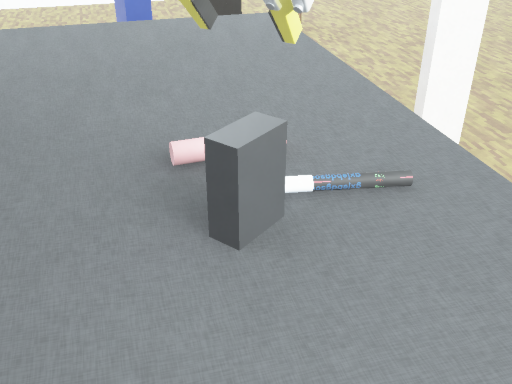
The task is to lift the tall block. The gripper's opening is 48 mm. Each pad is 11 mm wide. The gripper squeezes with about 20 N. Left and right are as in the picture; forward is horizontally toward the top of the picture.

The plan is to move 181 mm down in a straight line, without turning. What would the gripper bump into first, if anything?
Nothing
